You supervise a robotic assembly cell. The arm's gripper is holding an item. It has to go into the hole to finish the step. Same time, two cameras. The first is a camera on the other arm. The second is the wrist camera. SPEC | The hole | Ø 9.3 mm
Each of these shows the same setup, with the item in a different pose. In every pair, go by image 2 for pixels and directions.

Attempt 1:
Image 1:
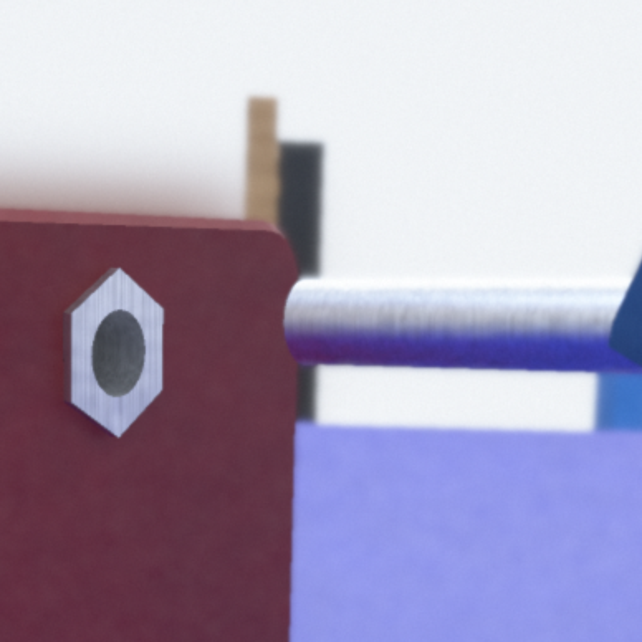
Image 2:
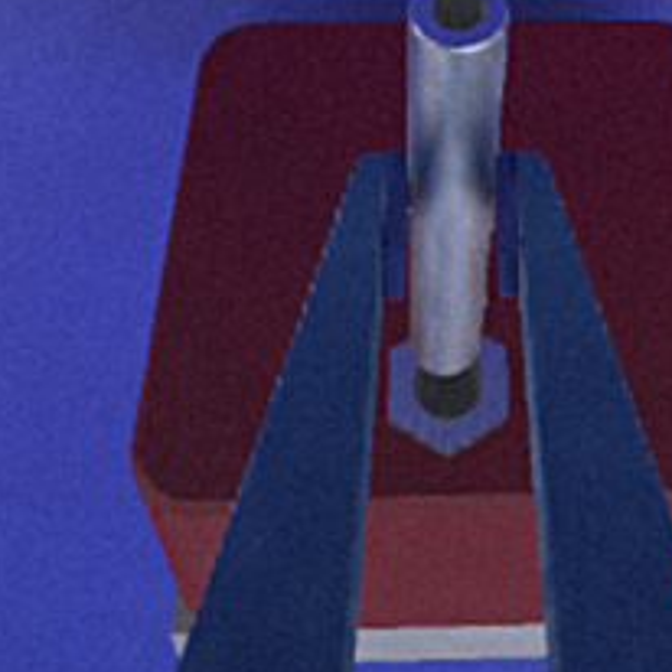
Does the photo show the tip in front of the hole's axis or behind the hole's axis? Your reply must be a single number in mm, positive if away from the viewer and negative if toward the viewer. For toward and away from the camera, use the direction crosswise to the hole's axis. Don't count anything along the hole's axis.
-4.6

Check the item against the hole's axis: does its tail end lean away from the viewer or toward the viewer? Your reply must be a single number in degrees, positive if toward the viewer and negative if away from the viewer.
3
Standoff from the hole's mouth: 22.5 mm

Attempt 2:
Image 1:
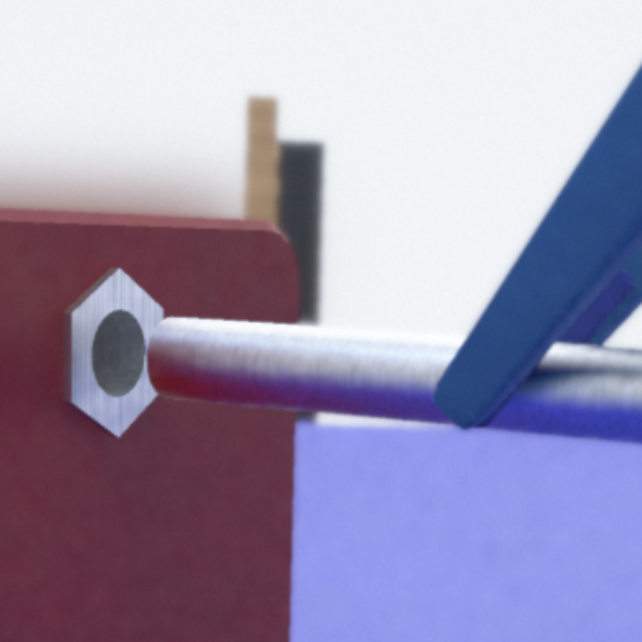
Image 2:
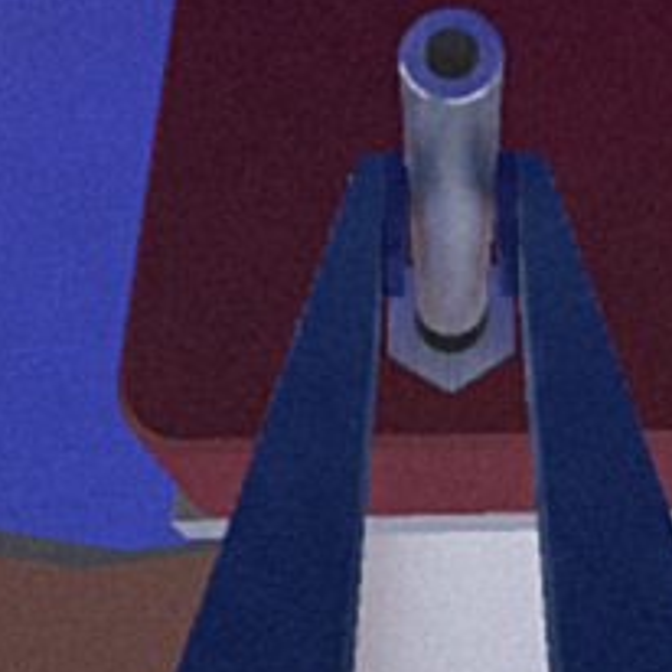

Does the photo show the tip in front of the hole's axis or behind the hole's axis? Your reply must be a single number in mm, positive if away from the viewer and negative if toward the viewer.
0.0

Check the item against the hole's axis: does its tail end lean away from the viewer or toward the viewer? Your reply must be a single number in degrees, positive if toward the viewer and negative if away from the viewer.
0
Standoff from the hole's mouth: 6.6 mm

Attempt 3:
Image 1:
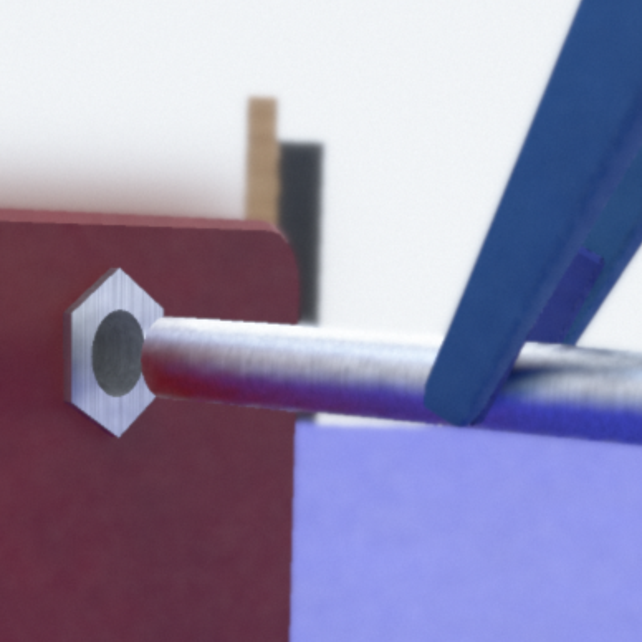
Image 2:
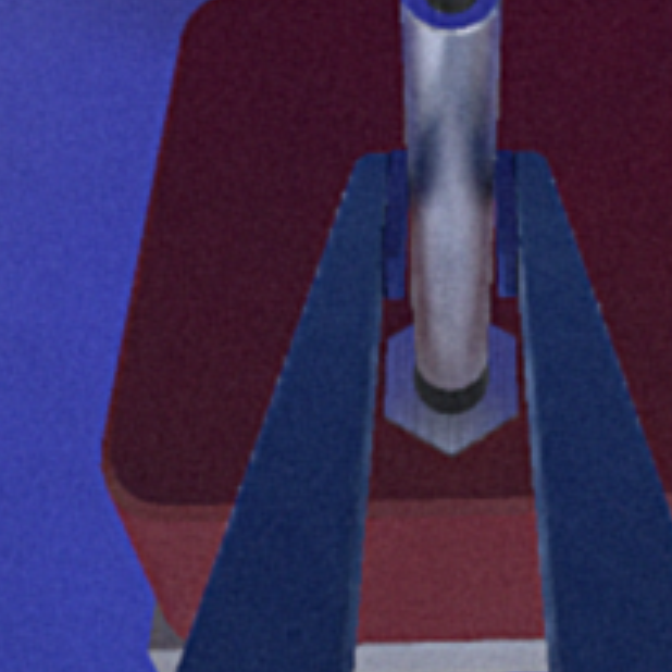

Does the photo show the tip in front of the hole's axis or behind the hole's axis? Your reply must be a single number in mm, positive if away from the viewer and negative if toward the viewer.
0.0

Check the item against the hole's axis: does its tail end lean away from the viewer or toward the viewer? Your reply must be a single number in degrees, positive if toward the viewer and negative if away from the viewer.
0
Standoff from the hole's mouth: 5.9 mm
